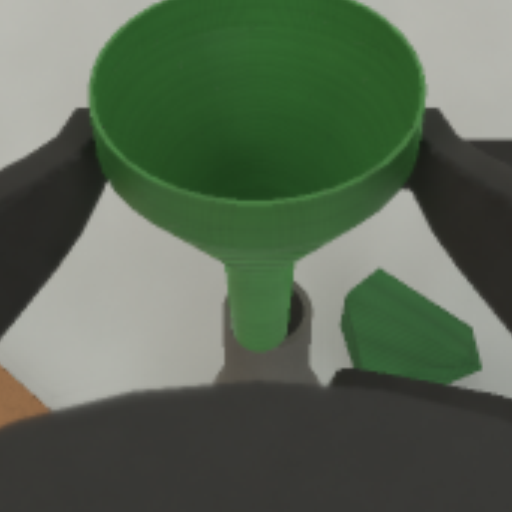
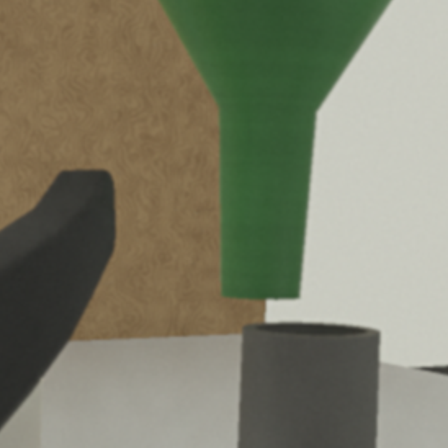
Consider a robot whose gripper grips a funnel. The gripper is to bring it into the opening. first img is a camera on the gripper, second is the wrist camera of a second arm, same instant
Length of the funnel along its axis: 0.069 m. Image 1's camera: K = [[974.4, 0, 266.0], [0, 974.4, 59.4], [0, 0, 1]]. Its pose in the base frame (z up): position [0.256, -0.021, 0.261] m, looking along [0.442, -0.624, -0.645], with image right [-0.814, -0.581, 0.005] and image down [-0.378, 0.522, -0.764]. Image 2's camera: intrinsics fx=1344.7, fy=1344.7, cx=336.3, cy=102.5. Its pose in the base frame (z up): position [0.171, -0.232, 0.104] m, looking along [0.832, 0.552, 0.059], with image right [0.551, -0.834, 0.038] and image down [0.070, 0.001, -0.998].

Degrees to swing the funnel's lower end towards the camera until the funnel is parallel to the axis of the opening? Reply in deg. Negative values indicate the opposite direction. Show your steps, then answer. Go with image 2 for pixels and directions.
If it were straight, the funnel would be seen about 85° from end-on
It's seen about 85° from end-on
Its top leans 85 - 85 = 0°
Answer: 0
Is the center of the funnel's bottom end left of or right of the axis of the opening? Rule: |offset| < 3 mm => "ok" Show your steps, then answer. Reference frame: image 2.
Lower end at [260, 296], opening at [311, 329]
Gap along the axis ≈ 4.1 mm
Pushed straight in, it lands at [259, 326]
Its miss has a component of 52.3 px left
Scale that way ≈ 7.07 px/mm
Offset = 52.3 / 7.07 = 7.4 mm
Answer: left
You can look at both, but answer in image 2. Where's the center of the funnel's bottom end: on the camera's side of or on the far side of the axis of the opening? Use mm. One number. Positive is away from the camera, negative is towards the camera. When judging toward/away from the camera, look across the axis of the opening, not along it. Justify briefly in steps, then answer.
Image 2: lower end at [260, 296], opening at [311, 329]
Image 1: lower end at [260, 327], opening at [267, 310]
Let g be the gap along the axis, d the offset away from image 2's camera, and s the offset to the right in image 2
s ≈ -7.4 mm
In image 2 it looks 4.3 mm out along the axis: 0.99 g + 0.11 d = 4.3
In image 1 it looks -1.5 mm across the axis (right is positive): -1.0 d - 0.01 s = -1.5
Solving: g = 4.2 mm, d = 1.6 mm
Answer: 1.6
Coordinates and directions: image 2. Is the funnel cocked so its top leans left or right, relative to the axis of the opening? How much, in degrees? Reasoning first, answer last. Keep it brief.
Lower end at [260, 296]
30 mm back along its center line: [269, 86]
If it were straight, that would be at [269, 86]
The difference has a component of 0.0 px right
At about 6.98 px/mm, that's 0.0 / 6.98 = 0.0 mm
Its top leans asin(0.0 / 30) = 0° that way
Answer: 0°
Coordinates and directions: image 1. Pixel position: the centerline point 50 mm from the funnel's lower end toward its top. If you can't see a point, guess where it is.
[258, 160]
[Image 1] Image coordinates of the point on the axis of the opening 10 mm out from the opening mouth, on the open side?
[267, 281]
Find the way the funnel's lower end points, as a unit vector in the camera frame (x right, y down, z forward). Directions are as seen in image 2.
[-0.04, 1.00, -0.07]
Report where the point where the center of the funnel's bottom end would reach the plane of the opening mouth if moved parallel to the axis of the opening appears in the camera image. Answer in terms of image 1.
[260, 339]
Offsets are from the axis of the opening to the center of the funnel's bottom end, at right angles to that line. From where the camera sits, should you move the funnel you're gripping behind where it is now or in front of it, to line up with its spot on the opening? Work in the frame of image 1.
Behind
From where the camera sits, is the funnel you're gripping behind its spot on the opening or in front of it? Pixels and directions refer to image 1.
In front
